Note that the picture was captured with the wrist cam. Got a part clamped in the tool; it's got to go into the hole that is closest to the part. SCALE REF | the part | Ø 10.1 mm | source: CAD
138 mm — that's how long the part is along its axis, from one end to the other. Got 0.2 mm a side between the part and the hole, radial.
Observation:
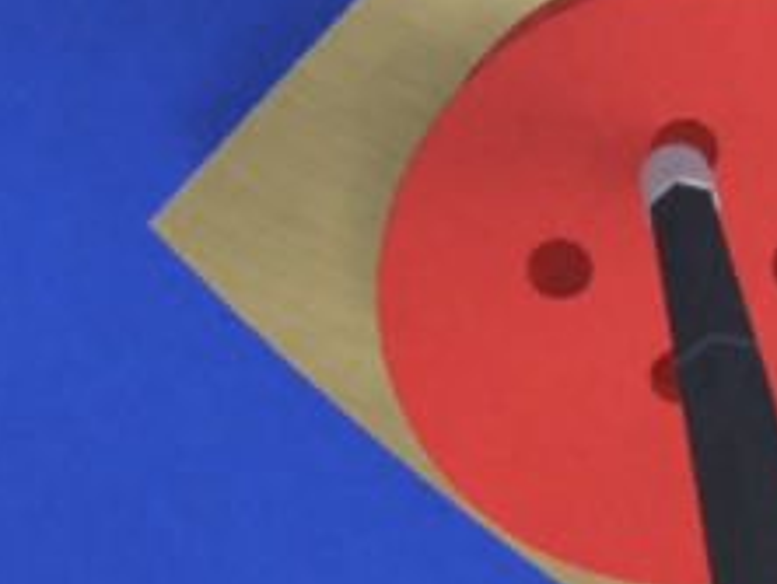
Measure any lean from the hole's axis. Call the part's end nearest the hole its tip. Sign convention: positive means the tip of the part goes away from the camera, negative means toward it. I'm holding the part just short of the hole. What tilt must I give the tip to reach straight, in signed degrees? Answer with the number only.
8
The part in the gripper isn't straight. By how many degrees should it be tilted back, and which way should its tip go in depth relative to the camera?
8°, tip away from the camera
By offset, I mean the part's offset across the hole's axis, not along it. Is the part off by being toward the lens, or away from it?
Away from the lens, 1.7 mm.
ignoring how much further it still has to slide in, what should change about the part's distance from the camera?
make it closer
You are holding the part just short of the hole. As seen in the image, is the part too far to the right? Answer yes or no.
No
